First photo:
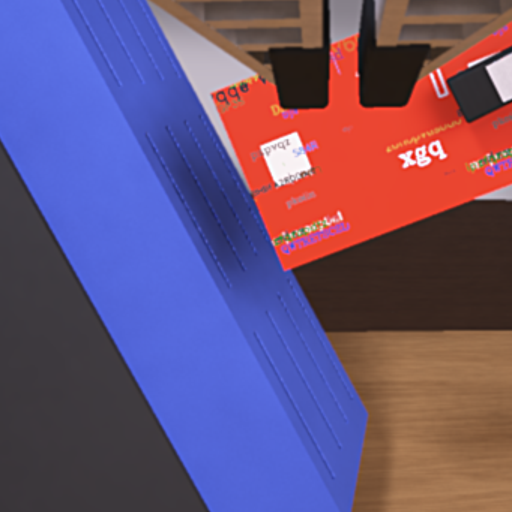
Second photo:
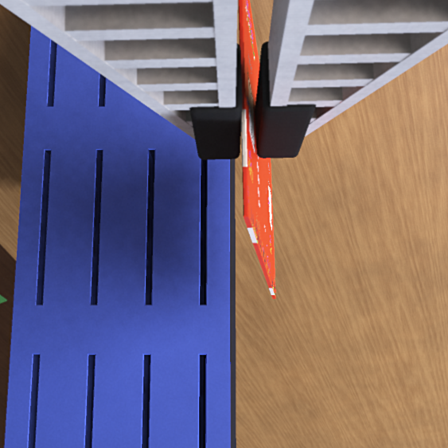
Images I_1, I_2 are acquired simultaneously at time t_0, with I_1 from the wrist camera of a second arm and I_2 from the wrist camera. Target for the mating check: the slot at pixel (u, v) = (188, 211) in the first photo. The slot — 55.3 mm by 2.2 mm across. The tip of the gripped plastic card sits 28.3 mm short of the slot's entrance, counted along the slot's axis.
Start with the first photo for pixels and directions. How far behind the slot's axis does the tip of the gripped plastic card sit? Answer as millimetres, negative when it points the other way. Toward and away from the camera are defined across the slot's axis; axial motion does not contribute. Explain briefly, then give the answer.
Tip at [247, 183], slot at [188, 211]
Gap along the axis ≈ 28.3 mm
Pushed straight in, it lands at [163, 226]
Its miss has a component of 29.1 px toward the viewer
Scale that way ≈ 1.32 px/mm
Offset = 29.1 / 1.32 = 22.0 mm
Answer: -22.0
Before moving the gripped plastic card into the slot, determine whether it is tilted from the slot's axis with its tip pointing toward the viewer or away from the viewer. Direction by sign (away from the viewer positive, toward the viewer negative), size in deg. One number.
-7
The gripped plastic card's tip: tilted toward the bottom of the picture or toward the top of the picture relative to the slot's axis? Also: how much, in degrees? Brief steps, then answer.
Tip at [247, 183]
50 mm back along its center line: [415, 117]
If it were straight, that would be at [408, 101]
The difference has a component of 17.6 px toward the bottom of the picture
At about 3.7 px/mm, that's 17.6 / 3.7 = 4.8 mm
Its back end leans asin(4.8 / 50) = 6° that way, so its tip points toward the top of the picture
Answer: up, 6°
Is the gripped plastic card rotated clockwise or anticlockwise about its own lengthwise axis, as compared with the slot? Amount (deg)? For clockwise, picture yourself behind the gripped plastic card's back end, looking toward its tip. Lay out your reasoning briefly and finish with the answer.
Across its tip, its midline runs from [212, 98] to [282, 266]
Matched to the slot, that would run from [212, 97] to [282, 266]
So it's rolled about 1° anticlockwise
Answer: anticlockwise, 1°
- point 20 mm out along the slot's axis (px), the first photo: [242, 183]
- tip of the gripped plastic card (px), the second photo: [271, 211]
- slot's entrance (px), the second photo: [203, 225]
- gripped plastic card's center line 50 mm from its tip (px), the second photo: [258, 149]
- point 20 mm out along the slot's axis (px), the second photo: [200, 214]
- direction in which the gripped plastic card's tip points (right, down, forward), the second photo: [0.13, 0.29, 0.95]
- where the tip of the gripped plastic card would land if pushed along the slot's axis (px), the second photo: [266, 227]
